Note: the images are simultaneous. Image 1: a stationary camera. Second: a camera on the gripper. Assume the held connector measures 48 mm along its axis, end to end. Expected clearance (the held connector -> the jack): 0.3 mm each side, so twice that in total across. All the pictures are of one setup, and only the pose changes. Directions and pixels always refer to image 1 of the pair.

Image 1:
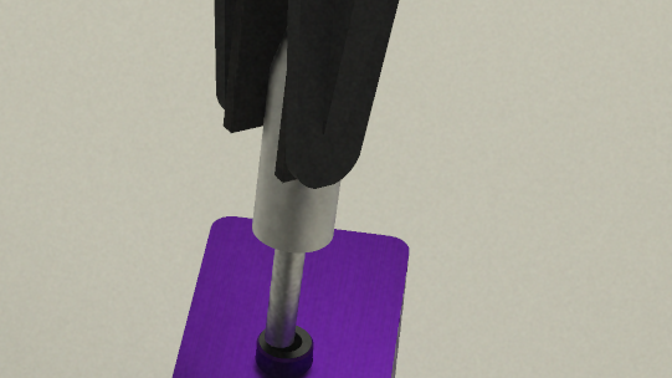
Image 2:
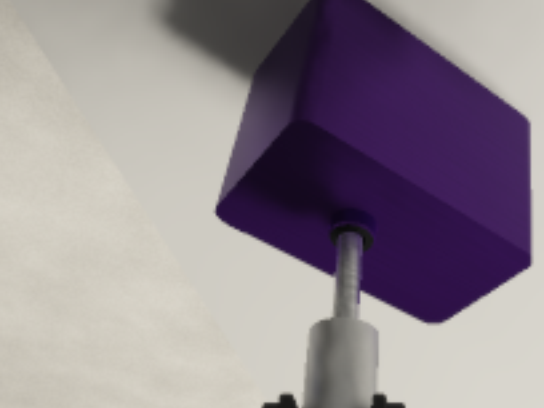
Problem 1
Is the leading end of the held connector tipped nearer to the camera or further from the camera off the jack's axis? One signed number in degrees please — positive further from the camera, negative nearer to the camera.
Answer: -6
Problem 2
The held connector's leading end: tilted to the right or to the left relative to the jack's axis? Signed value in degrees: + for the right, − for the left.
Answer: -3
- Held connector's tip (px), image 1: (278, 342)
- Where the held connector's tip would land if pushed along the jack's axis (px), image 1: (278, 343)
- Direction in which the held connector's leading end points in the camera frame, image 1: [-0.11, 0.81, 0.58]

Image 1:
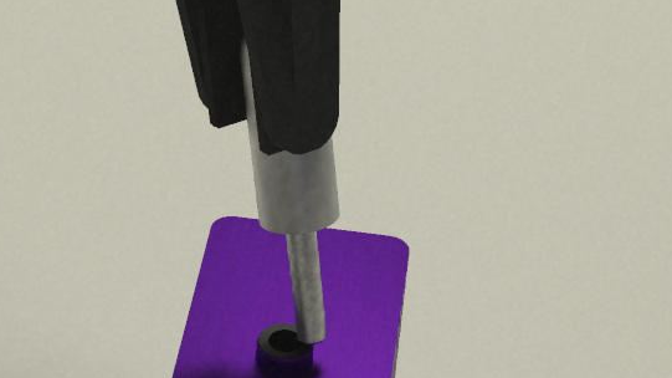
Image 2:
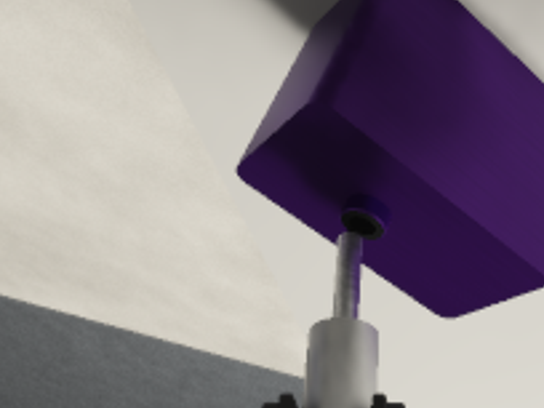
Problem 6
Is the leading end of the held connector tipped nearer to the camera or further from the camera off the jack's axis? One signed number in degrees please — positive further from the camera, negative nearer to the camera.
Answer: -14
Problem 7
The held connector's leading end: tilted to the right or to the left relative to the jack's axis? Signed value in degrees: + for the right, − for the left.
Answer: 9
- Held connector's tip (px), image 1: (312, 340)
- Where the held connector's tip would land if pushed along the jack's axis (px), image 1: (312, 343)
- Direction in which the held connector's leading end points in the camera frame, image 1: [0.09, 0.89, 0.45]

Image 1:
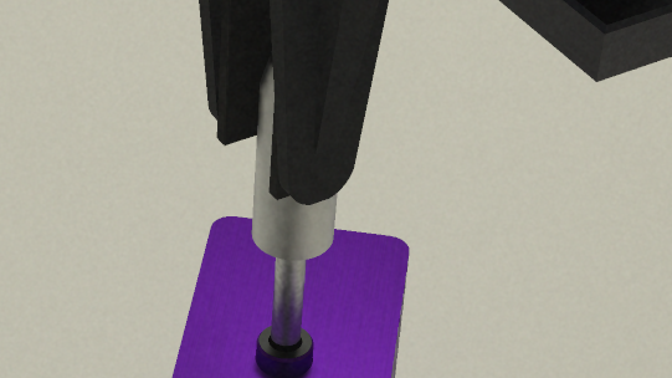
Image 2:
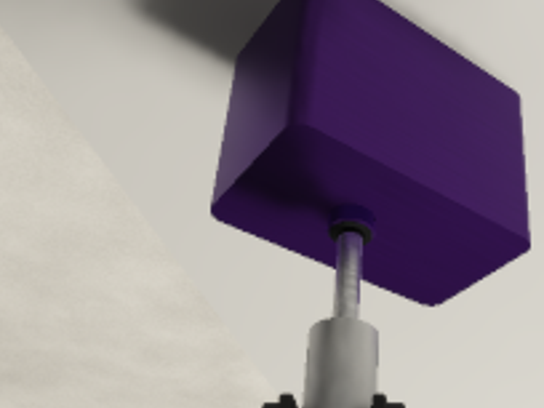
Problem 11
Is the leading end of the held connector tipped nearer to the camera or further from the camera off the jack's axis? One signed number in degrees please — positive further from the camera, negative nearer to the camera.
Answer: 0
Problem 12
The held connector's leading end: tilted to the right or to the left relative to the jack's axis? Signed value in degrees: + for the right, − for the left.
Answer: 0
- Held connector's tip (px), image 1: (285, 339)
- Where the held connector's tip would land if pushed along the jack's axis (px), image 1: (285, 341)
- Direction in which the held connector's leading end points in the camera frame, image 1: [-0.06, 0.75, 0.66]

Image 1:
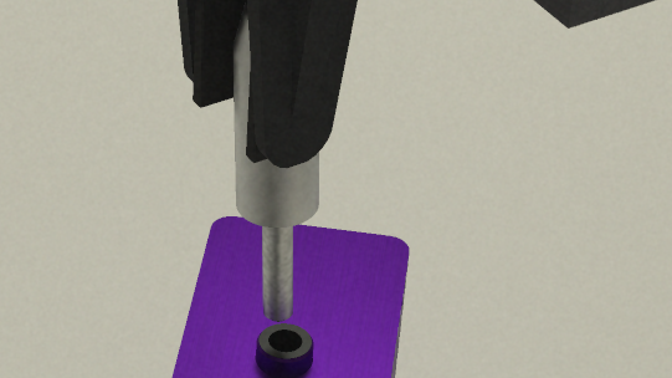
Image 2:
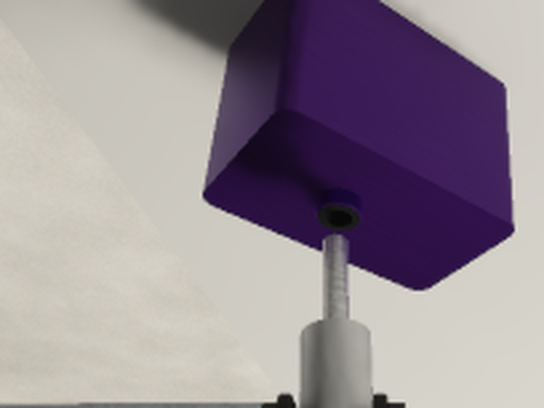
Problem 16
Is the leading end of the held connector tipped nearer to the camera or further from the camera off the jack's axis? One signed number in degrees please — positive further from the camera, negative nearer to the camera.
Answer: -3
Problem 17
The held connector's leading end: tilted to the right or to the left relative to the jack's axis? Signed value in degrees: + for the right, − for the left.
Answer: 3
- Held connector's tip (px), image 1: (278, 315)
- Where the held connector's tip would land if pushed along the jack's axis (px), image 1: (276, 345)
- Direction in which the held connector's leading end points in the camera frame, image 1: [-0.01, 0.78, 0.62]
